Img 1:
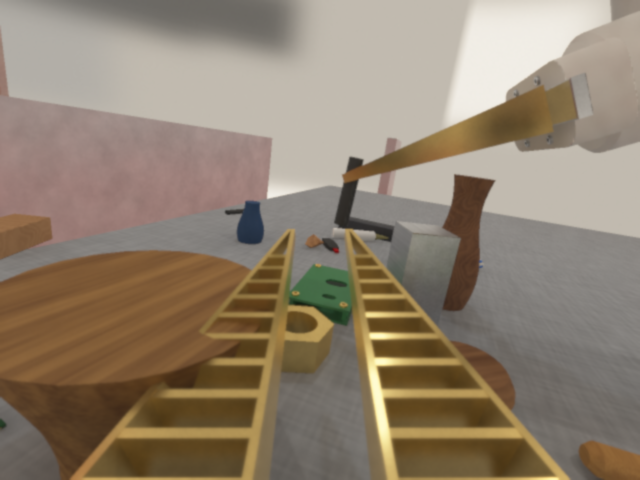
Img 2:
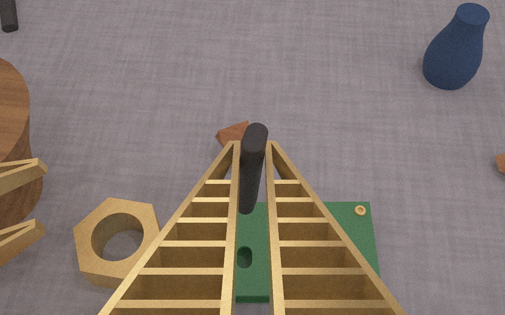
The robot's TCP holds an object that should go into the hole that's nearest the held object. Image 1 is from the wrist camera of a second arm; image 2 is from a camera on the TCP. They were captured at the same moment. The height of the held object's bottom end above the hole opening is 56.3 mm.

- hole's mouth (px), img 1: (329, 296)
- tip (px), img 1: (340, 224)
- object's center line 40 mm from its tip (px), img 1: (353, 169)
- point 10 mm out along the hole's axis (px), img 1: (330, 284)
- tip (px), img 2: (246, 202)
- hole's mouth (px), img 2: (244, 257)
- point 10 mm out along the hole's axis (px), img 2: (243, 249)
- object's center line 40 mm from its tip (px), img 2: (253, 150)
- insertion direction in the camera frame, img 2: [0.01, 0.54, 0.84]
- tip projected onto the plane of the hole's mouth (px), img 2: (249, 257)
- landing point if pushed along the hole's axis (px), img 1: (329, 295)
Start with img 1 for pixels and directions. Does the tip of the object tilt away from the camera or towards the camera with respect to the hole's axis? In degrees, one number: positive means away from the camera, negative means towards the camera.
-3
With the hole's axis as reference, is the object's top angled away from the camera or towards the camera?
away
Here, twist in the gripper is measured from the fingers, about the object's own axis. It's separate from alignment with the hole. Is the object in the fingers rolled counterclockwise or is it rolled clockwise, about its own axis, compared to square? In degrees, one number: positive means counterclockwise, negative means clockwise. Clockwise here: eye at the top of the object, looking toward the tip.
-18
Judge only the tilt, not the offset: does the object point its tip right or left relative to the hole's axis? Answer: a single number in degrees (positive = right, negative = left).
-5
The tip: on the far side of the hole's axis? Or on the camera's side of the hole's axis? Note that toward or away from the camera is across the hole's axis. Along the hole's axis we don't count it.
far side
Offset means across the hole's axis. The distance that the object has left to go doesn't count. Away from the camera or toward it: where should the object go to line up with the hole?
Toward it
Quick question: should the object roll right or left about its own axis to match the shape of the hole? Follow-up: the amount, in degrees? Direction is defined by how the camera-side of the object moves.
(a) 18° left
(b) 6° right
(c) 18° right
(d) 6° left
c
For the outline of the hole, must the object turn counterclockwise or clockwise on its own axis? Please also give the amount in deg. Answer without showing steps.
counterclockwise, 18°
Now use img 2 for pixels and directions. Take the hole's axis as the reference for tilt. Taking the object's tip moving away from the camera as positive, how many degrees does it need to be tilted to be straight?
-4°
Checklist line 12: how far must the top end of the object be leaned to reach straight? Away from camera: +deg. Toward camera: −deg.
4°
